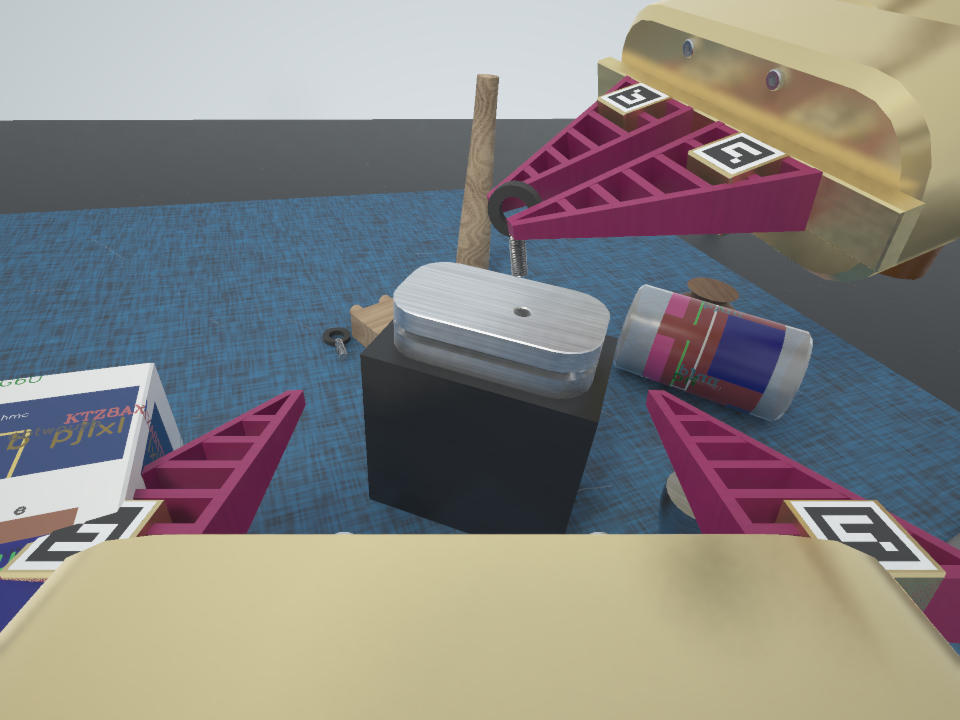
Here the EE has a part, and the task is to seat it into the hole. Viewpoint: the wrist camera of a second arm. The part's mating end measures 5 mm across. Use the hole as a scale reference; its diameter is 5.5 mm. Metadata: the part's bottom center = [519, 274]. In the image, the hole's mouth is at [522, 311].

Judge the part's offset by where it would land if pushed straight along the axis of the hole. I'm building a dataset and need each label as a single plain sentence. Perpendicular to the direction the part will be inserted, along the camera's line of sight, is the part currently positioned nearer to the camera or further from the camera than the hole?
It is positioned nearer to the camera.
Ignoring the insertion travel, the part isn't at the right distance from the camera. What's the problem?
It's too close to the camera.
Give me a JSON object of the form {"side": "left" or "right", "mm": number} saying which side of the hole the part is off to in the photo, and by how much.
{"side": "left", "mm": 2.6}
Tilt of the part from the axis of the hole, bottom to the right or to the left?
right
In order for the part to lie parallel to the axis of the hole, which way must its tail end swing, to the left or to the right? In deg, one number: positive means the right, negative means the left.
11.4
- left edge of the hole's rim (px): [513, 310]
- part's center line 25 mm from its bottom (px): [513, 191]
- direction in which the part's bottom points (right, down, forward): [0.11, 0.82, 0.57]
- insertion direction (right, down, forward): [-0.08, 0.80, 0.60]
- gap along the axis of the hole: 13.6 mm
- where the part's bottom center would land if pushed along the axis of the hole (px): [514, 312]
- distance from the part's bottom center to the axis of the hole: 2.8 mm
